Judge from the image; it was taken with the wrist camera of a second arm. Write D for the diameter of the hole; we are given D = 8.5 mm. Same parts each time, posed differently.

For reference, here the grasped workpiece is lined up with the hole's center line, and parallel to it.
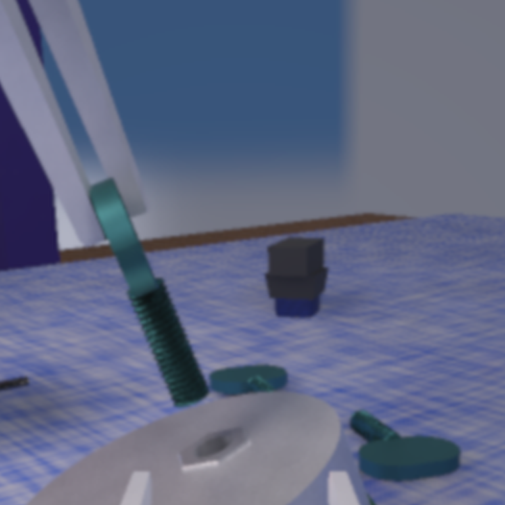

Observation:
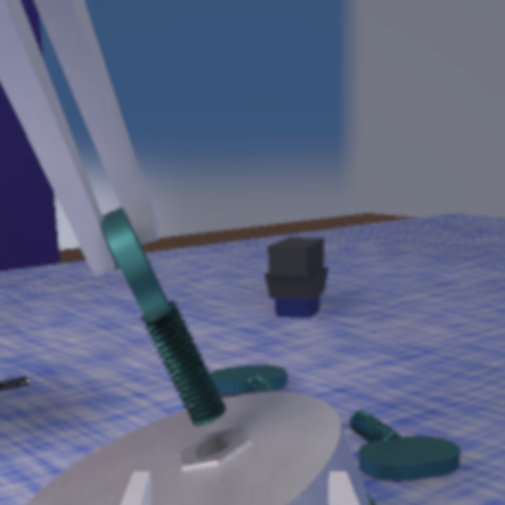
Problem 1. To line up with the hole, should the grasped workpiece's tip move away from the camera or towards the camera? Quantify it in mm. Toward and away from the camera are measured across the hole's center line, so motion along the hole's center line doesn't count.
3 mm towards

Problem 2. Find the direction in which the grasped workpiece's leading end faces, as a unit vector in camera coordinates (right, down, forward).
[0.40, 0.86, 0.31]

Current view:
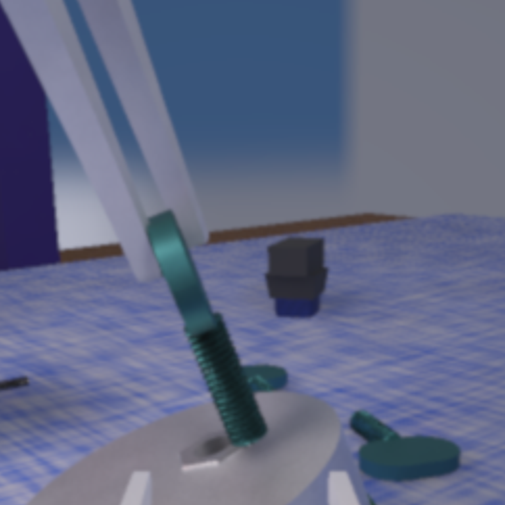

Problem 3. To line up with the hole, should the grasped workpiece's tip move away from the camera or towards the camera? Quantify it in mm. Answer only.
9 mm away

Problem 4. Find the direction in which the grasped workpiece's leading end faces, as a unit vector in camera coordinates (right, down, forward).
[0.36, 0.88, 0.32]

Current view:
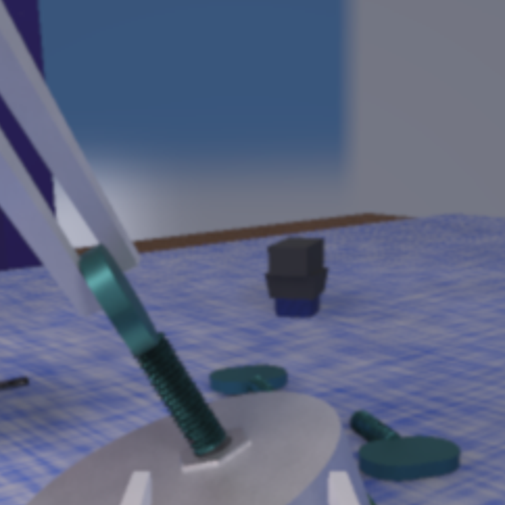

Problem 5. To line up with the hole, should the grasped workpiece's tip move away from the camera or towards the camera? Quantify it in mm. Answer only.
0 mm

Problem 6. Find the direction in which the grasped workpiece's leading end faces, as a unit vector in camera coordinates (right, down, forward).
[0.50, 0.82, 0.28]

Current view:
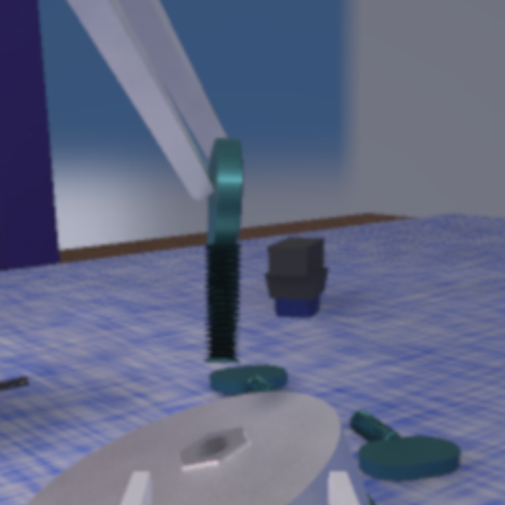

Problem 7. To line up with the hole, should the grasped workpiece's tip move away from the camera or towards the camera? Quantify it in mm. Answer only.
9 mm towards

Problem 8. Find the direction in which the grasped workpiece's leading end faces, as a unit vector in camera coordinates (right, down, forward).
[-0.01, 1.00, 0.00]

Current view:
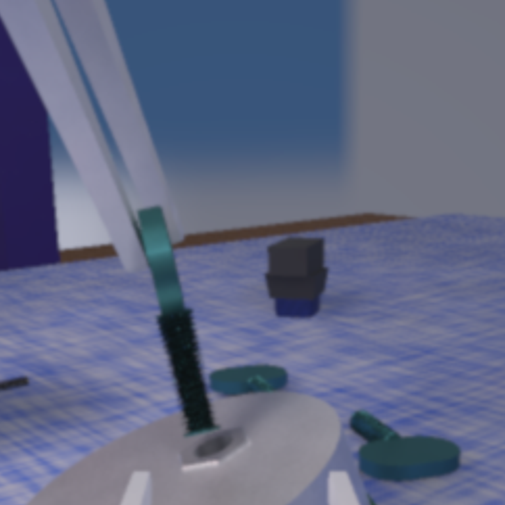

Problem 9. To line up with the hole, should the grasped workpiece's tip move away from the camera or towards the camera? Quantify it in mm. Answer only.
2 mm away

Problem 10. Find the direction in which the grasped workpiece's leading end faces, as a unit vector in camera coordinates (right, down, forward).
[0.23, 0.97, -0.01]

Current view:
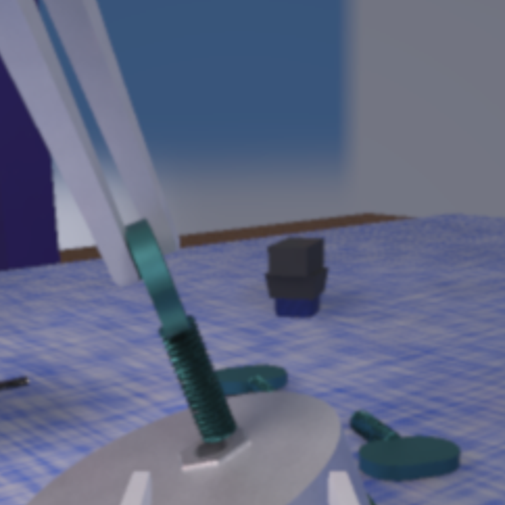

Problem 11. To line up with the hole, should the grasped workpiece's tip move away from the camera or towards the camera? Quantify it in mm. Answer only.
1 mm towards

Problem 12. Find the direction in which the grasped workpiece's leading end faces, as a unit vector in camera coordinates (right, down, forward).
[0.34, 0.88, 0.32]

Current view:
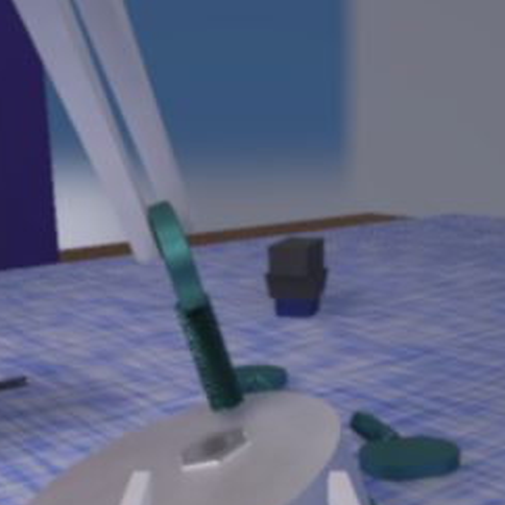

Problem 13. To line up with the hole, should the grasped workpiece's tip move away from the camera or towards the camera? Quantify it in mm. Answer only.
14 mm towards

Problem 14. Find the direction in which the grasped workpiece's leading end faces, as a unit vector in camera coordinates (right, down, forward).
[0.31, 0.89, 0.33]
